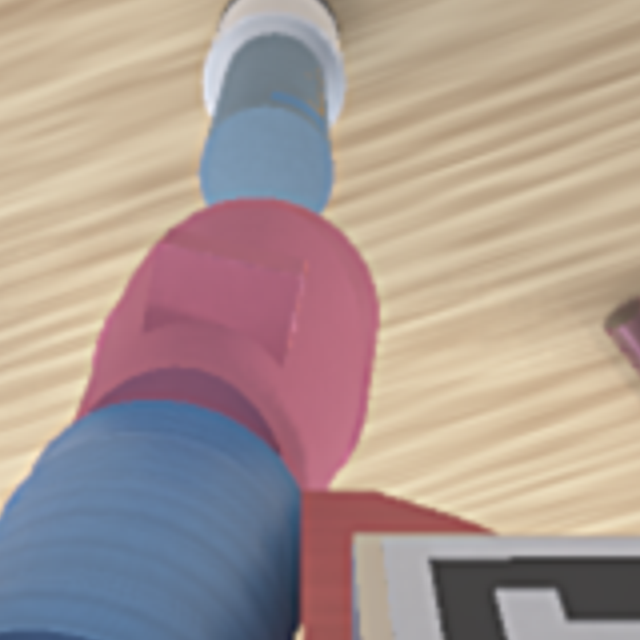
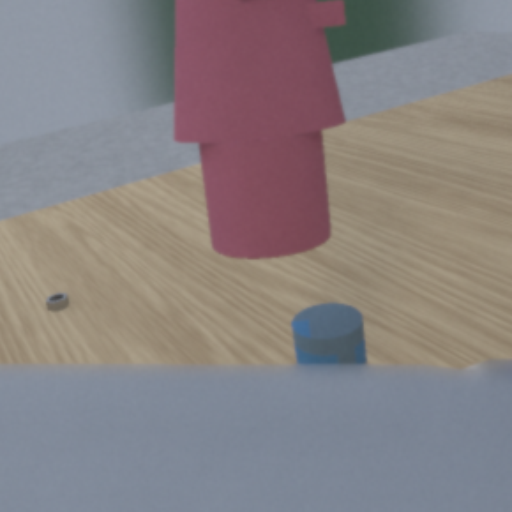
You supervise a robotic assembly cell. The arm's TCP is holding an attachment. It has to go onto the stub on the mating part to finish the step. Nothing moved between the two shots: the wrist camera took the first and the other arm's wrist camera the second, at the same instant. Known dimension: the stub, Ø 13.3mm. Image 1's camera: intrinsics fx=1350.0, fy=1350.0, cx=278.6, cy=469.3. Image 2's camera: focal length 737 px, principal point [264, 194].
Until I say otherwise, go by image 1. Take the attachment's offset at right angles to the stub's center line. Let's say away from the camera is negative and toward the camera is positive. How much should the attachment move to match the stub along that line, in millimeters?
+8.1 mm

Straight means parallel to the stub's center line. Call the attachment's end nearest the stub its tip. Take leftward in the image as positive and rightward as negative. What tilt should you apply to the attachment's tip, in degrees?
6°

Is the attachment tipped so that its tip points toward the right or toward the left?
Its tip points toward the right.

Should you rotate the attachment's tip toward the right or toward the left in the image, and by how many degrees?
Toward the left, 6°

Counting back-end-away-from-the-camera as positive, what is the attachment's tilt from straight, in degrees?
-2 degrees
